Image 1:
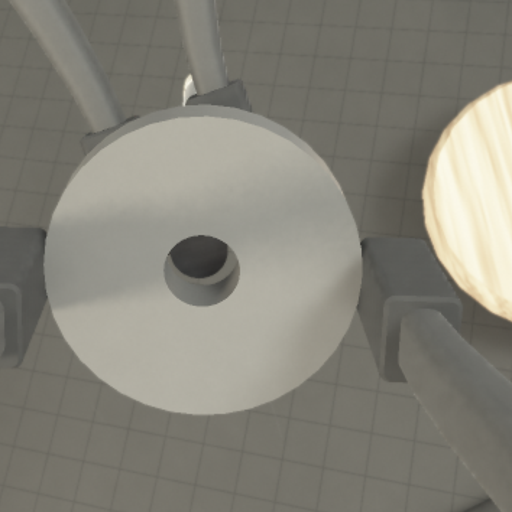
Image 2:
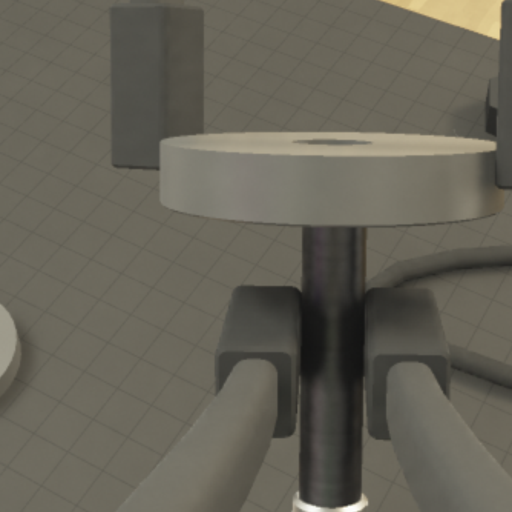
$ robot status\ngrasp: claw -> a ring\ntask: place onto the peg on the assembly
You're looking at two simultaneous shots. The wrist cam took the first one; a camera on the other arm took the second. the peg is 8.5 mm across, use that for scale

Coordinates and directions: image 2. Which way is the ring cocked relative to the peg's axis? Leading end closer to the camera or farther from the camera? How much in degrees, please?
0°

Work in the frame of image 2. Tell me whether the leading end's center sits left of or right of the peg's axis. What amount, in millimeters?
left, 0.5 mm

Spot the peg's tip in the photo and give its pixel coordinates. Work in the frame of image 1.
(199,251)

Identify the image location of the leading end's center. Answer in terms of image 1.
(202,251)

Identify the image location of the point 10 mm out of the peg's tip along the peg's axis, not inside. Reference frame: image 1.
(198,276)

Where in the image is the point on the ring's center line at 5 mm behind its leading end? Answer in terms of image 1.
(201,263)

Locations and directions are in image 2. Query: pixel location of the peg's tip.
(334,204)

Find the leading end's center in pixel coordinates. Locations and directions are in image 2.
(331,203)

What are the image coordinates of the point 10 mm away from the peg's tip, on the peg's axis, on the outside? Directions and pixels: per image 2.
(336,127)

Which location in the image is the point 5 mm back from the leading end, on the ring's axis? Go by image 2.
(331,165)

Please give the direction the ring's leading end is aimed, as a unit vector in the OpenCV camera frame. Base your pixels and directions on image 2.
[-0.01, 0.99, 0.12]

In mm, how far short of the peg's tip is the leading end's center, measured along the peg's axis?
0.2 mm

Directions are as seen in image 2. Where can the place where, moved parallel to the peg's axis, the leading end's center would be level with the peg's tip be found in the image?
(331,204)

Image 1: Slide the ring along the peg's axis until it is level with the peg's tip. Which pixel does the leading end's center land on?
(202,251)

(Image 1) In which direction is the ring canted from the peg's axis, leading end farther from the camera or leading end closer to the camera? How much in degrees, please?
0°
